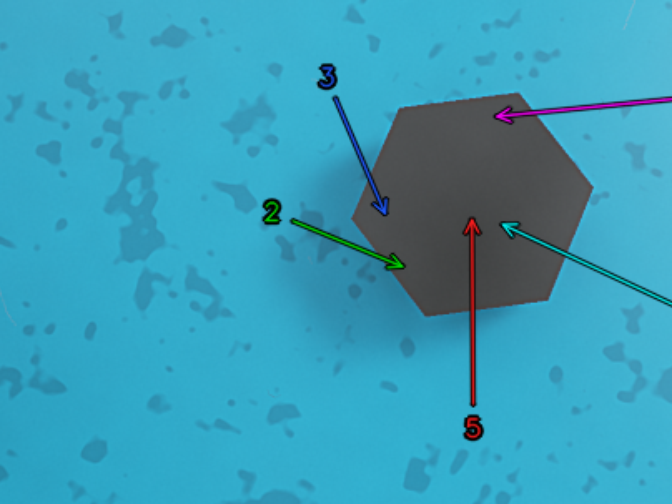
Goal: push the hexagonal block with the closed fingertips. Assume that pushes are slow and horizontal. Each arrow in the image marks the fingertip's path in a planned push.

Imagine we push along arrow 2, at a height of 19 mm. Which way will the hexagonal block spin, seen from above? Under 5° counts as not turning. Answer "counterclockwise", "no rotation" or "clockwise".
counterclockwise
